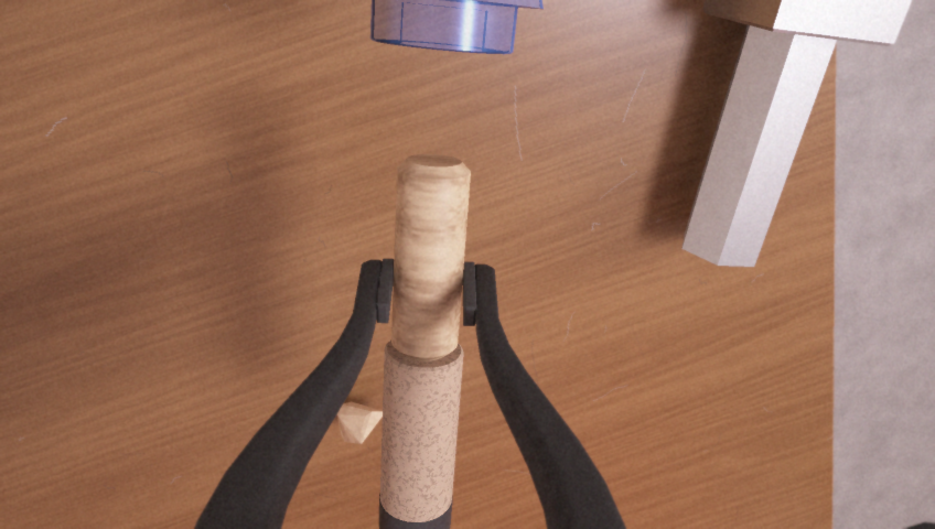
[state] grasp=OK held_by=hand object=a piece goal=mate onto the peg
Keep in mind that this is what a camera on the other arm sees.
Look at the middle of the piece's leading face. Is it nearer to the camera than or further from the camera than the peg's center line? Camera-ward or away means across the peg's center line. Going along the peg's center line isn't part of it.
Nearer
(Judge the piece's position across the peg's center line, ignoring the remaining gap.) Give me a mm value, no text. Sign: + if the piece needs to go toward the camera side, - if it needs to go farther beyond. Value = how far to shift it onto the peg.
-7
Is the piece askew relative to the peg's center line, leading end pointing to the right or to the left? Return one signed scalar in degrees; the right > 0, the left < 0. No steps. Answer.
-1
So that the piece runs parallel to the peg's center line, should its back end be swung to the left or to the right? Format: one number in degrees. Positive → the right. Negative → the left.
-1
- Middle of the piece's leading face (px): (442, 46)
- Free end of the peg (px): (434, 160)
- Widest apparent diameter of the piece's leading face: 143 px
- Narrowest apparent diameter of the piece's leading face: 7 px
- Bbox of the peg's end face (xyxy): [407, 153, 461, 166]
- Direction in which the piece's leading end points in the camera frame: [-0.09, 0.93, 0.35]
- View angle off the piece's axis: 87°
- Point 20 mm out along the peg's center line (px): (439, 60)
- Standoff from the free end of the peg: 23 mm
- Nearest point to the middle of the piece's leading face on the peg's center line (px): (440, 44)
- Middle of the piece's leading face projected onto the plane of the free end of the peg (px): (435, 168)
